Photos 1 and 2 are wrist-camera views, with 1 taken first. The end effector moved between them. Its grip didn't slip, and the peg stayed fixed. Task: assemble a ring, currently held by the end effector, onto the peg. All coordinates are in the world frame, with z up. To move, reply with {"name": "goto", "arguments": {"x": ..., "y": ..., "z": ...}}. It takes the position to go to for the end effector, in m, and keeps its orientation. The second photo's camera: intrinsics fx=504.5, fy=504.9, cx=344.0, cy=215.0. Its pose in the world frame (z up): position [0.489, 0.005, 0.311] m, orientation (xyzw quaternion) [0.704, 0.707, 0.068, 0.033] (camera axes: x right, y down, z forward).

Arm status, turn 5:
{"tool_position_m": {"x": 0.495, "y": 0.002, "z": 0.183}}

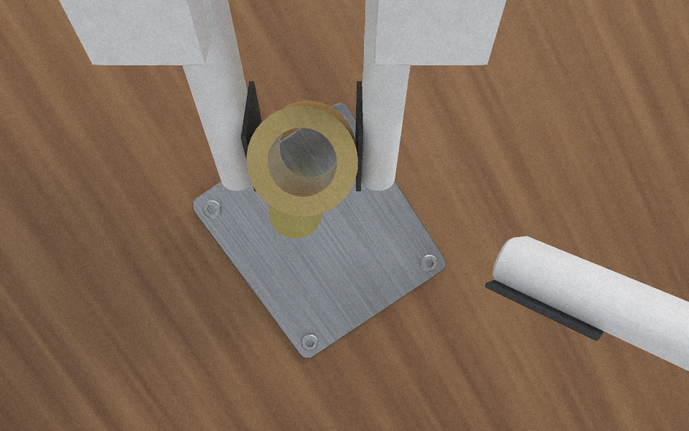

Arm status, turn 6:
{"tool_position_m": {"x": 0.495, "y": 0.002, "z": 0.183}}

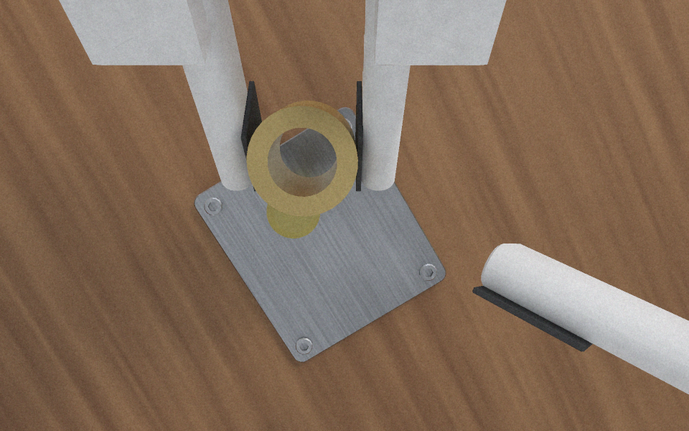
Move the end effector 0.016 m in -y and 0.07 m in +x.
{"name": "goto", "arguments": {"x": 0.565, "y": -0.014, "z": 0.183}}
